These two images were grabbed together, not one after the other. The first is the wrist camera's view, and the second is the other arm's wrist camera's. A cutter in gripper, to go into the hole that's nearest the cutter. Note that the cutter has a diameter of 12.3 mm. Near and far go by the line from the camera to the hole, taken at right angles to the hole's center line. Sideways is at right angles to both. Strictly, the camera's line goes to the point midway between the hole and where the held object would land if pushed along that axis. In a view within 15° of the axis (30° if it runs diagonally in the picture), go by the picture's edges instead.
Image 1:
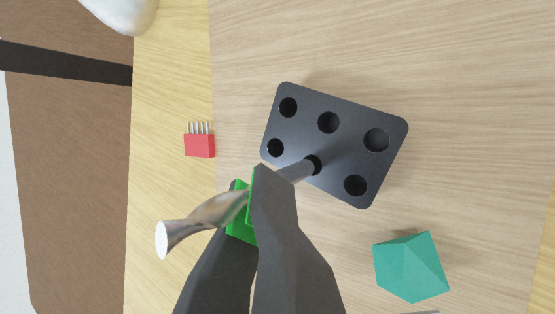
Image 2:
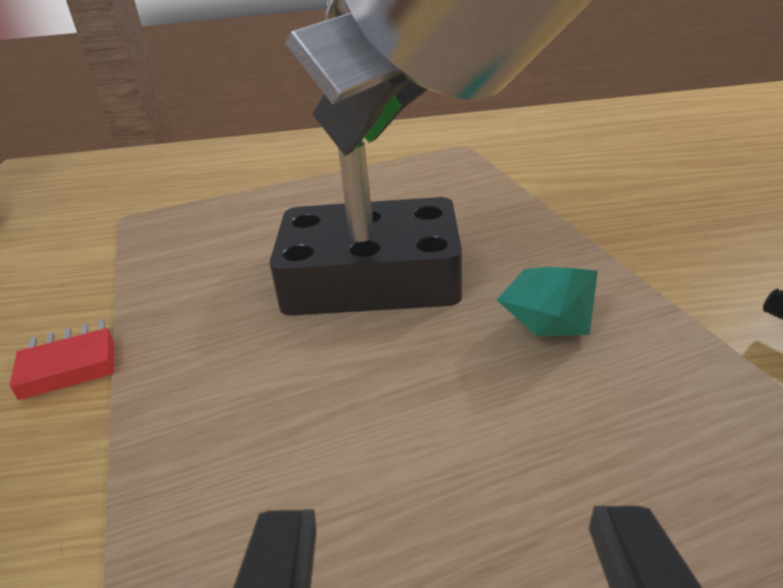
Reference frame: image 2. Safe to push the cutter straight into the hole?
Yes. It's lined up and straight, so push it straight in.
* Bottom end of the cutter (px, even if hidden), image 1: (307, 167)
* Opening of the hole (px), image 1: (311, 165)
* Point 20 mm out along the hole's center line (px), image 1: (300, 170)
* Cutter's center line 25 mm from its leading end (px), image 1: (291, 174)
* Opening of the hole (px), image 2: (364, 248)
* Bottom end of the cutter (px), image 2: (361, 237)
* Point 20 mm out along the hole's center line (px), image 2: (360, 212)
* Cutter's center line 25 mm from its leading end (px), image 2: (356, 190)
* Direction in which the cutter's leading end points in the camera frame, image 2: [0.07, 0.82, 0.57]
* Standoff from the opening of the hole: 6.7 mm
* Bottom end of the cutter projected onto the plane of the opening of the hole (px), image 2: (363, 249)
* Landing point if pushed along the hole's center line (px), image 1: (310, 165)
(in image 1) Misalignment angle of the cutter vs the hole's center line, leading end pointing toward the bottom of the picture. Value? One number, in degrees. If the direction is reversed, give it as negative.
0
